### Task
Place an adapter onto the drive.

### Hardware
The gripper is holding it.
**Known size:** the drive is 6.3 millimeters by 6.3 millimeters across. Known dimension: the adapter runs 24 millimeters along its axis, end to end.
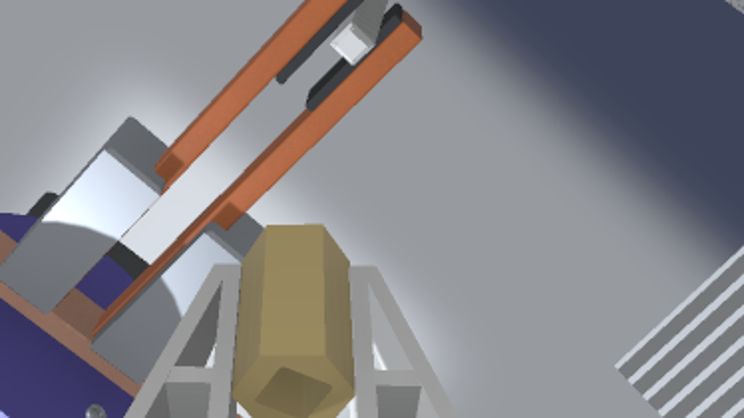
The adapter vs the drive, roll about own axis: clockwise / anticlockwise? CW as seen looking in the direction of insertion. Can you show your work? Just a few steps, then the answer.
Across its leading end, its midline runs from x=254, y=242 to x=335, y=277
Matched to the drive, that would run from x=259, y=235 to x=330, y=283
So it's rolled about 12° anticlockwise
So: anticlockwise
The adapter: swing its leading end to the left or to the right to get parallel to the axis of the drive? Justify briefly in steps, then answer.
Leading end at x=295, y=260
20 mm back along its center line: x=293, y=370
If it were straight, that would be at x=263, y=357
The difference has a component of 33.1 px to the right
At about 8.66 px/mm, that's 33.1 / 8.66 = 3.8 mm
Its back end leans asin(3.8 / 20) = 11° that way, so its leading end points to the left
So: right
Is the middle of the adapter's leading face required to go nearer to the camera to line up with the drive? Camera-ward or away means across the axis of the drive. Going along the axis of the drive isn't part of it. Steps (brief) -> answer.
Leading end at x=295, y=260, drive at x=351, y=46
Gap along the axis ≈ 69.1 mm
Pushed straight on, it lands at x=361, y=60
Its miss has a component of 10.0 px further from the camera
Scale that way ≈ 4.88 px/mm
Offset = 10.0 / 4.88 = 2.0 mm
So: yes
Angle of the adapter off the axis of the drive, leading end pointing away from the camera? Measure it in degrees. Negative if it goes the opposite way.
-2
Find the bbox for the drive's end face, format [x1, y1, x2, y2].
[332, 27, 370, 64]
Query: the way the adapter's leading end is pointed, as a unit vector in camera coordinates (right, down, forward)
[0.01, -0.63, 0.78]
